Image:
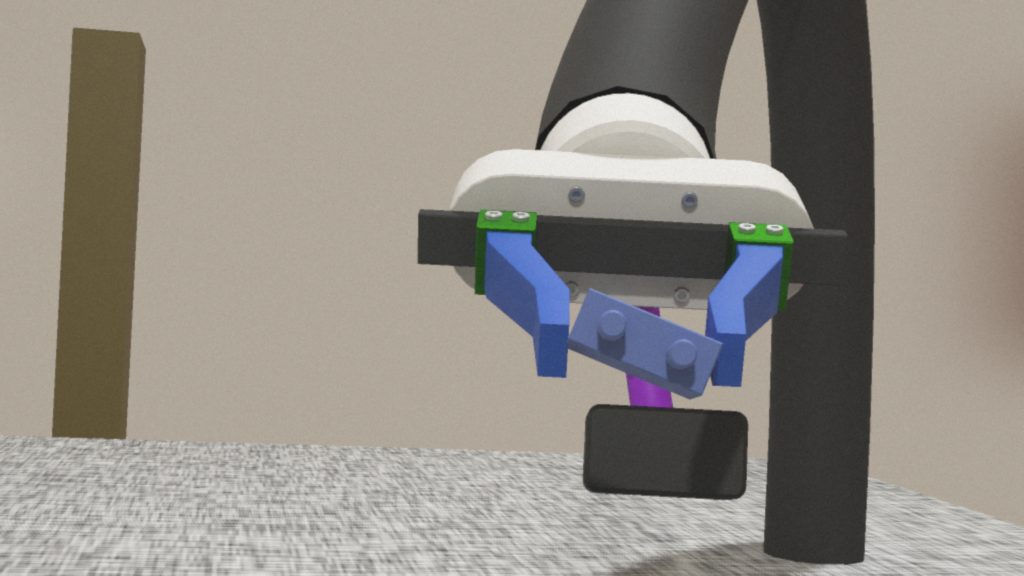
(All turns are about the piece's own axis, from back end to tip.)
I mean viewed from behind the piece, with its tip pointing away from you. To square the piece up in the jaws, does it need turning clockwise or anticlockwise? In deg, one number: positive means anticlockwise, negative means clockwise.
-19.7
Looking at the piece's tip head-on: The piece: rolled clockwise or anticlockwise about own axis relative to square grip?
clockwise
